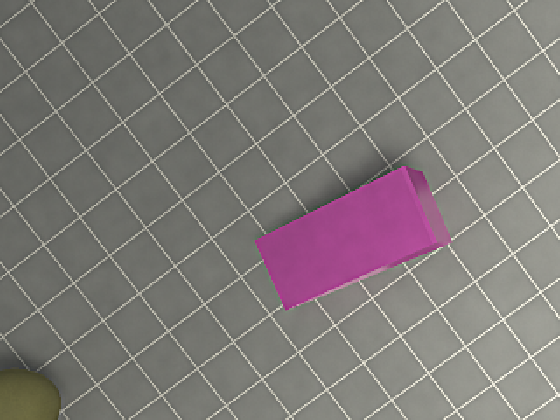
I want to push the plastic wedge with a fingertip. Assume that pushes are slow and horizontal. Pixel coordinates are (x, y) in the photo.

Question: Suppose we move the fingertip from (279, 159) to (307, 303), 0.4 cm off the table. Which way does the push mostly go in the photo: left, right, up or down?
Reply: down

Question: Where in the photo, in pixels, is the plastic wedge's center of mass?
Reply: (369, 232)

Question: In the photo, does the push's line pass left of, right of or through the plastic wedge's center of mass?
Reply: Left of it

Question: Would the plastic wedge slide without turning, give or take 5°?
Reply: No.
